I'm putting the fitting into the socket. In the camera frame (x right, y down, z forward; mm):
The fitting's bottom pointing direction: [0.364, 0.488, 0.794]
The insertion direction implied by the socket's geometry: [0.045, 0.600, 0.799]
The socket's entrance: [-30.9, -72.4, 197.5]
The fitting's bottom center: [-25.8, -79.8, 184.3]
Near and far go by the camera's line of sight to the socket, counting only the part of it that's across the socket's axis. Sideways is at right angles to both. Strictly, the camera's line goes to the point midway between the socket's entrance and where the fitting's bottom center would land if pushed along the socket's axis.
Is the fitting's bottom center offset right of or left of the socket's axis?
Right

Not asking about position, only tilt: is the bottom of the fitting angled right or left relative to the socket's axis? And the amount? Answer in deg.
Right, 19°

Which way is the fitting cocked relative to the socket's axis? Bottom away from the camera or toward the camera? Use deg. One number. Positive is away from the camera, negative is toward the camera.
2

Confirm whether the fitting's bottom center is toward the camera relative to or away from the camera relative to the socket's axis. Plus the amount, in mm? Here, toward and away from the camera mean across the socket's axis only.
Toward, 3.1 mm
